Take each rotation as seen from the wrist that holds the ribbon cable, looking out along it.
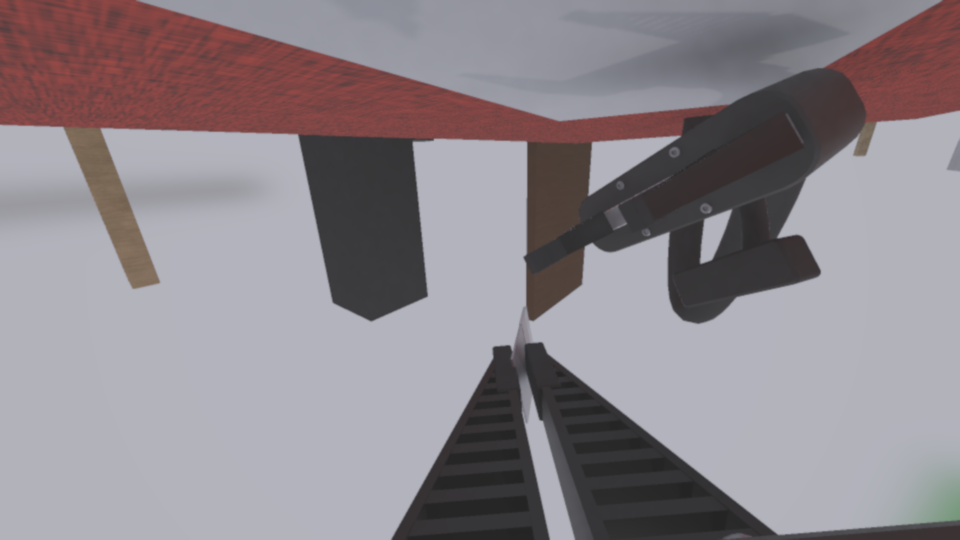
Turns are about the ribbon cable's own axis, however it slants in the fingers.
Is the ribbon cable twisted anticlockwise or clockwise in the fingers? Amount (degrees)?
anticlockwise, 8°
